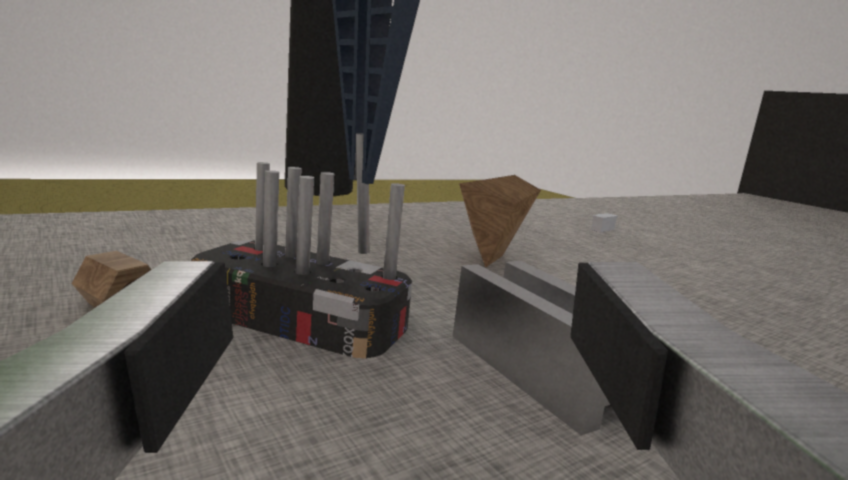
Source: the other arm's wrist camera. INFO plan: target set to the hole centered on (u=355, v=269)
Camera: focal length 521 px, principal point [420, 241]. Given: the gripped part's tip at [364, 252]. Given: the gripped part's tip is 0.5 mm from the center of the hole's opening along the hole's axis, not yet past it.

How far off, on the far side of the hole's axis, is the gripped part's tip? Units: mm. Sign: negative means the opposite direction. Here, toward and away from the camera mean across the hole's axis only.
28.8
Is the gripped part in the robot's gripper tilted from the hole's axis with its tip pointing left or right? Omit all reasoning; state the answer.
right
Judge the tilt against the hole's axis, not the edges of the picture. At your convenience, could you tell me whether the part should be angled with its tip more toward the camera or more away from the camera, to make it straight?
Toward
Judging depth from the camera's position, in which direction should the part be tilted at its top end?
Away from the camera's position
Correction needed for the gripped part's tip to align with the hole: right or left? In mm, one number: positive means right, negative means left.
-3.8
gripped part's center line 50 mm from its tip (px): [362, 159]
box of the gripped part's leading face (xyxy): [358, 250, 369, 254]
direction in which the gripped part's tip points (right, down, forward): [-0.02, 0.95, 0.32]
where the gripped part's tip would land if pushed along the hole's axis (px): [364, 252]
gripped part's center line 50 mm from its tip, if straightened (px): [371, 158]
